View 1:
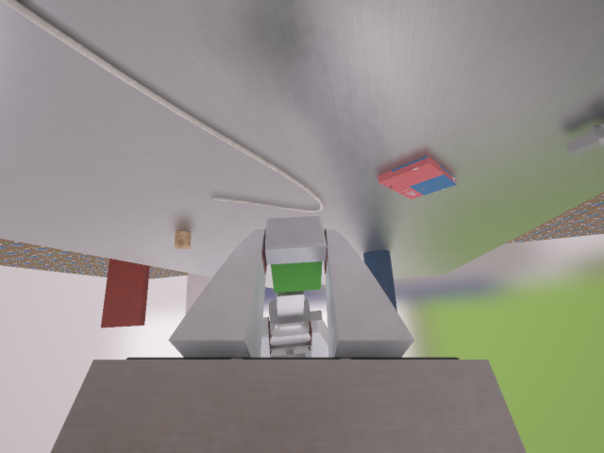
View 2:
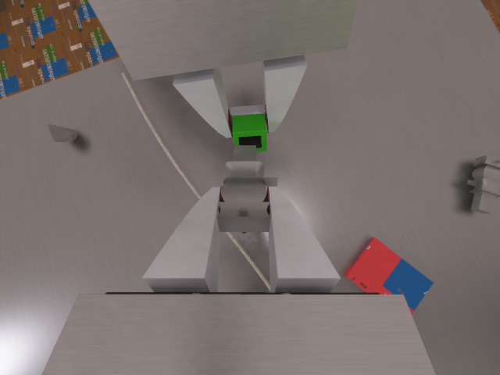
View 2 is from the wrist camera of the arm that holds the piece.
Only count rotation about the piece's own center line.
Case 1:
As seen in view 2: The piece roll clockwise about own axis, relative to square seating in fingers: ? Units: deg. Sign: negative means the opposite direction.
0
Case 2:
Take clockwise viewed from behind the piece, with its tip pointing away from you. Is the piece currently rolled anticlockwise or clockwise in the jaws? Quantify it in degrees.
0°
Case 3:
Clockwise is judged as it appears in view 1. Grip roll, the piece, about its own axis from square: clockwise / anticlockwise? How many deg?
0°
